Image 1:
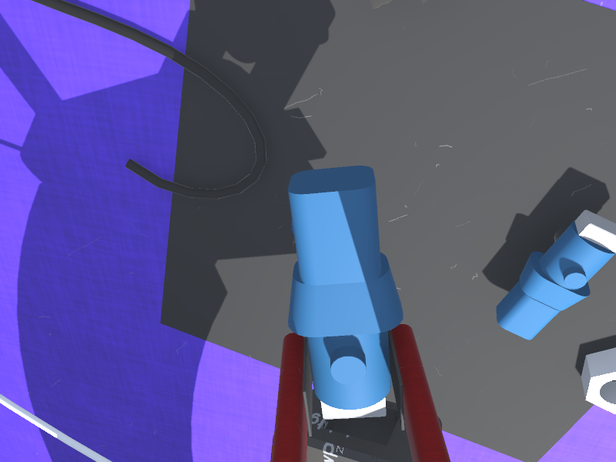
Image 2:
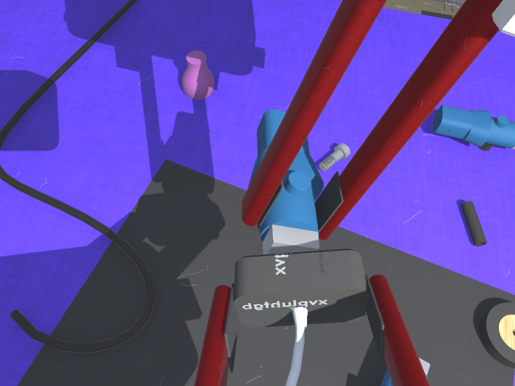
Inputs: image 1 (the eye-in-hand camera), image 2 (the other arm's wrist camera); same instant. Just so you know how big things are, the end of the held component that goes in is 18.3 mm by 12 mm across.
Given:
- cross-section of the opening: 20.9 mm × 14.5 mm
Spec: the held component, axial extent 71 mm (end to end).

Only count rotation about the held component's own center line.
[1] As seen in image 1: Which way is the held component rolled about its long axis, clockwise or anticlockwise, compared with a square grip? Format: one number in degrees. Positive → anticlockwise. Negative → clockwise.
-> -2
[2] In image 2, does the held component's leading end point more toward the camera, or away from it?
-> Toward
